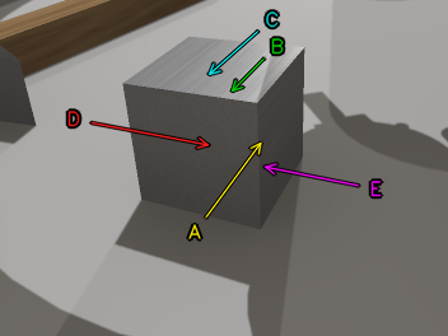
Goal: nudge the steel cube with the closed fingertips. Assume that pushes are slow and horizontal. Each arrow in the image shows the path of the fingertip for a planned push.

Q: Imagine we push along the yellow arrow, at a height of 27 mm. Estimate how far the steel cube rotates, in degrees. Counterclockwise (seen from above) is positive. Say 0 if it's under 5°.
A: 26
